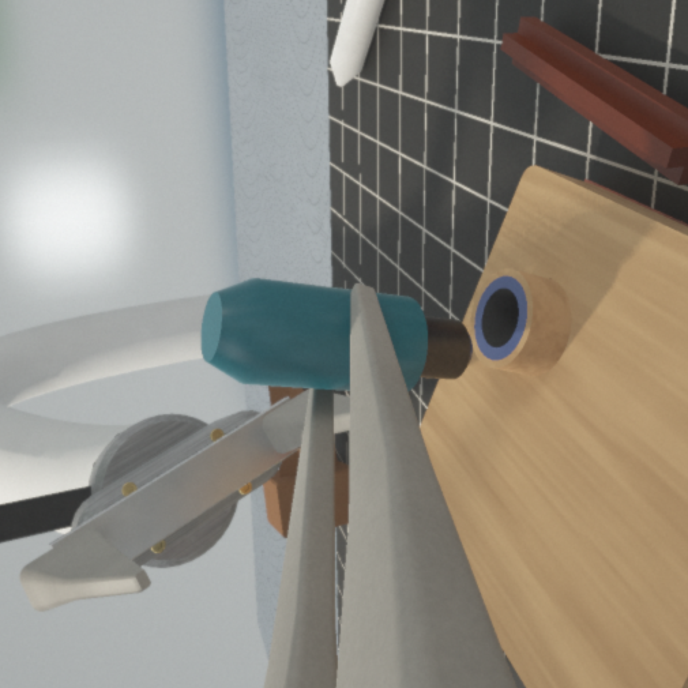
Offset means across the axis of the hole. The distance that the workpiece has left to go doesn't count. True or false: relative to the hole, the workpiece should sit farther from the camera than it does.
False
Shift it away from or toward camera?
Toward
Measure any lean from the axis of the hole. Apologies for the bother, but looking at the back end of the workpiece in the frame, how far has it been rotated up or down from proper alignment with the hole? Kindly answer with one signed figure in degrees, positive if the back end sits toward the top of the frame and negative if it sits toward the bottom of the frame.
-5.2°
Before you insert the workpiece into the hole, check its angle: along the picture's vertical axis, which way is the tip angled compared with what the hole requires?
Up
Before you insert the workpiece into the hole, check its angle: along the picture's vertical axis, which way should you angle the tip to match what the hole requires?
Down
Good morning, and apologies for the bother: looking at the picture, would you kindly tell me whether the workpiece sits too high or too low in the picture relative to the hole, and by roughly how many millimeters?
Too low, by 8.3 mm
